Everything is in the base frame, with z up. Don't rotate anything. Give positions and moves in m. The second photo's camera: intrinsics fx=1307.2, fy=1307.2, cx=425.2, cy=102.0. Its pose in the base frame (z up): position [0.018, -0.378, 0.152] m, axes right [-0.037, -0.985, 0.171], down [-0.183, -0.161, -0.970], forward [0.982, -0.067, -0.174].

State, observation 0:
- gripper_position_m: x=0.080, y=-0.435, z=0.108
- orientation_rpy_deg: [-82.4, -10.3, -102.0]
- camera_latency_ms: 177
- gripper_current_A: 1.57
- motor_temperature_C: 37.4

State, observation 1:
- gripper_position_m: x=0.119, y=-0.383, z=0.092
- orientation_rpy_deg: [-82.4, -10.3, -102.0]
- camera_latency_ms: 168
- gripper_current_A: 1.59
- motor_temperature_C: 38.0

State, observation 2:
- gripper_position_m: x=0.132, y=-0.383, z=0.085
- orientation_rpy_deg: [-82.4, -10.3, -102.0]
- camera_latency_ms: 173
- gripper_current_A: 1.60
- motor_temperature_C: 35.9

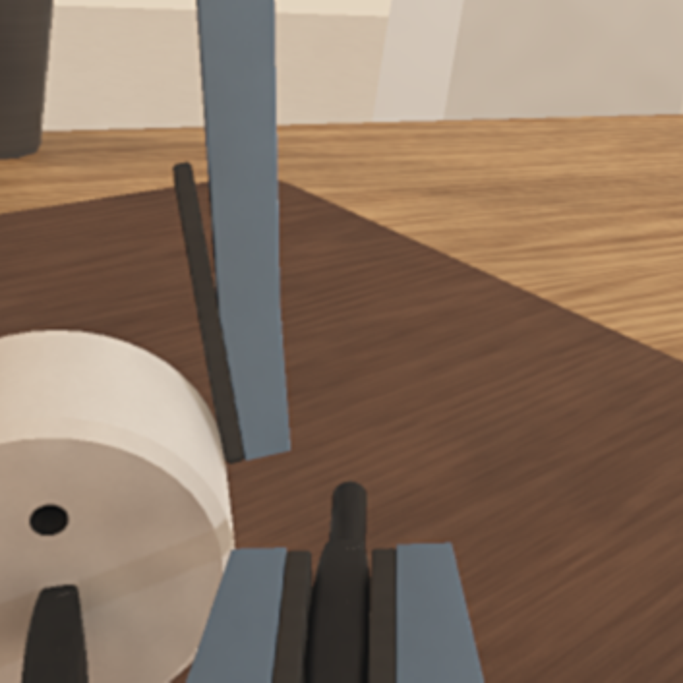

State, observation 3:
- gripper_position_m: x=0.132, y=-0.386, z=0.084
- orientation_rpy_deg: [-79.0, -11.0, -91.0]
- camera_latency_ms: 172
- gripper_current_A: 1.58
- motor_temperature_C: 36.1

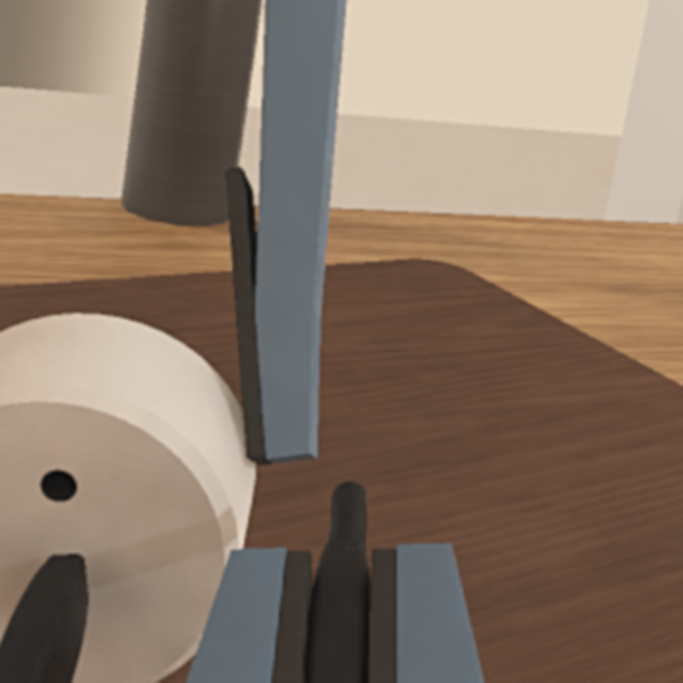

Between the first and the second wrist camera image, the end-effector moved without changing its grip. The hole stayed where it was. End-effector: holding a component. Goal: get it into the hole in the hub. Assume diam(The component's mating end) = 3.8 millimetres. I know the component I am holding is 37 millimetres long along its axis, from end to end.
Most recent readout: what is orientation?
[-79.0, -11.0, -91.0]
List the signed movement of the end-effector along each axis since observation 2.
x=0.000, y=-0.003, z=-0.001
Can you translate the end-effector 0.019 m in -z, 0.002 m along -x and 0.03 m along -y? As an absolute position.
x=0.130, y=-0.416, z=0.065
